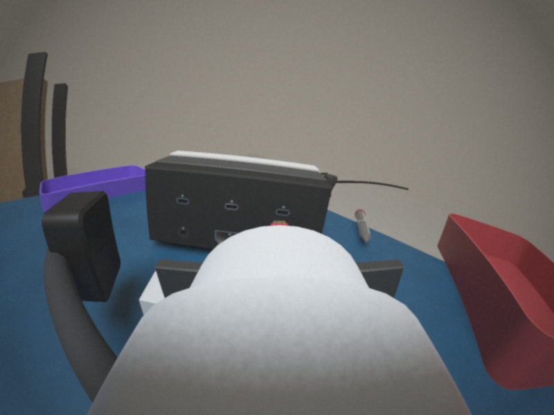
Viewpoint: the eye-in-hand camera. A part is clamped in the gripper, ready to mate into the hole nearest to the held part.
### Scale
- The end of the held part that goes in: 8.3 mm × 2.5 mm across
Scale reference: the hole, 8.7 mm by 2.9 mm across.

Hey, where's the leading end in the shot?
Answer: (279, 222)

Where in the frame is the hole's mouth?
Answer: (282, 212)

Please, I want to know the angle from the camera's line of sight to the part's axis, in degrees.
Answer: 22.6°

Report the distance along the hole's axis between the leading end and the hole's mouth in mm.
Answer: 29.5 mm

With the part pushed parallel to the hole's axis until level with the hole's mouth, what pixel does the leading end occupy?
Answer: (277, 206)

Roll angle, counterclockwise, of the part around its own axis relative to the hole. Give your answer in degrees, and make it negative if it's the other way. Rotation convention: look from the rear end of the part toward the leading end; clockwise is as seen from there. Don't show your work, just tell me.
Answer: 8.0

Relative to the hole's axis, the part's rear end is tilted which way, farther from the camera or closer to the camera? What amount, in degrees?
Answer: Hard to tell from this view: somewhere between 16.0° closer and 28.0° farther. I'd look again from closer, or from another side.

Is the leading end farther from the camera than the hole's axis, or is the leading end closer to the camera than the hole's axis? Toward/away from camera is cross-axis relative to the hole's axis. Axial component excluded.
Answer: closer

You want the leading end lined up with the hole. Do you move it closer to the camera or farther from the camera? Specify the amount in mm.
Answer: farther, 5.6 mm
